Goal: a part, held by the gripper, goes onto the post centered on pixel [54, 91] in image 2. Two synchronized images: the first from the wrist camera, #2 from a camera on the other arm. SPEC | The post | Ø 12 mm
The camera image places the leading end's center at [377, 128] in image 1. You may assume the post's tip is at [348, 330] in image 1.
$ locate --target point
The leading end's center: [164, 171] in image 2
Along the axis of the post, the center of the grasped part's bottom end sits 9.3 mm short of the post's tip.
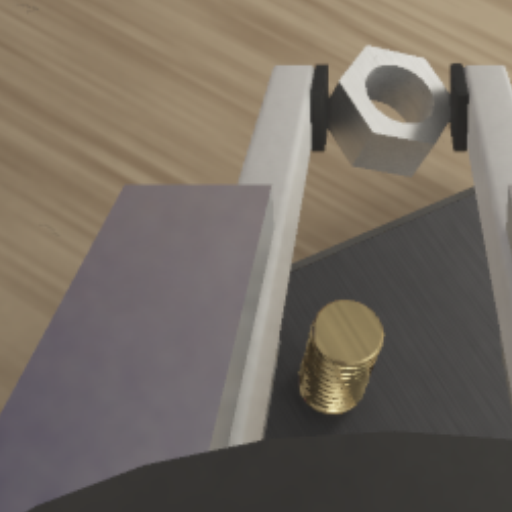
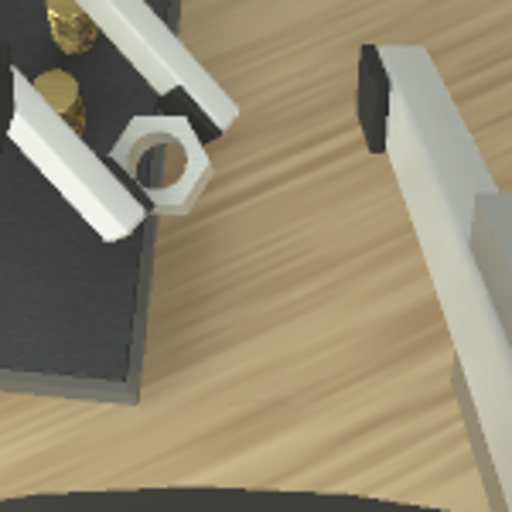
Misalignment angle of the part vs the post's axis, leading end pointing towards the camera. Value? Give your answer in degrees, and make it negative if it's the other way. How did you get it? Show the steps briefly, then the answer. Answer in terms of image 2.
Leading end at [164, 171]
10 mm back along its center line: [157, 160]
If it were straight, that would be at [164, 153]
The difference has a component of 5.5 px nearer to the camera
At about 4.37 px/mm, that's 5.5 / 4.37 = 1.3 mm
Its top leans asin(1.3 / 10) = 7° that way, so its leading end points further from the camera
So: -7
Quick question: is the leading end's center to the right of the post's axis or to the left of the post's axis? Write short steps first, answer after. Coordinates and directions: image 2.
Leading end at [164, 171], post at [54, 91]
Gap along the axis ≈ 9.3 mm
Pushed straight on, it lands at [164, 186]
Its miss has a component of 96.7 px to the right
Scale that way ≈ 4.34 px/mm
Offset = 96.7 / 4.34 = 22.3 mm
So: right
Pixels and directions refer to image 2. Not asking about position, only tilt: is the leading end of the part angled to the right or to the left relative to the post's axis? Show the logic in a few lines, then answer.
Leading end at [164, 171]
10 mm back along its center line: [157, 160]
If it were straight, that would be at [164, 153]
The difference has a component of 7.4 px to the left
At about 4.73 px/mm, that's 7.4 / 4.73 = 1.6 mm
Its top leans asin(1.6 / 10) = 9° that way, so its leading end points to the right
So: right
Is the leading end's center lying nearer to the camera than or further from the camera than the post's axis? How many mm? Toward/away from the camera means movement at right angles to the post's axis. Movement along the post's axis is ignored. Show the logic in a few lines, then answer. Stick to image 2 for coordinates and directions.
Image 2: leading end at [164, 171], post at [54, 91]
Image 1: leading end at [377, 128], post at [348, 330]
Let g be the gap along the axis, d the offset away from image 2's camera, and s the offset to the right in image 2
s ≈ 22.3 mm
In image 2 it looks -22.2 mm out along the axis: 0.44 g + 0.89 d - 0.08 s = -22.2
In image 1 it looks 34.9 mm out along the axis: 0.49 g - 0.76 d + 0.42 s = 34.9
Solving: g = 9.4 mm, d = -27.6 mm
So: nearer, 27.6 mm
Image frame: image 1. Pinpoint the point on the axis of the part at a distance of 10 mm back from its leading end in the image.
[399, 94]
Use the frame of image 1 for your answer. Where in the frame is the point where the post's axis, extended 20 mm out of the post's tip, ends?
[369, 264]
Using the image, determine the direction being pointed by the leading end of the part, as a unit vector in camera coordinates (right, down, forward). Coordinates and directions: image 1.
[-0.37, 0.60, 0.71]
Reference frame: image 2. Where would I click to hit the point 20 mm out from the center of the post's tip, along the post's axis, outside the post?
[46, 52]
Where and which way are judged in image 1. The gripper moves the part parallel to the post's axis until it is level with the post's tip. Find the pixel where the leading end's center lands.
[368, 160]
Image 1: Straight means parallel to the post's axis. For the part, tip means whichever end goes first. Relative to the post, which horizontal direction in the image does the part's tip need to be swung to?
Right
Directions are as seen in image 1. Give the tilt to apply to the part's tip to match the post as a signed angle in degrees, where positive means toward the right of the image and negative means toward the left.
+12°
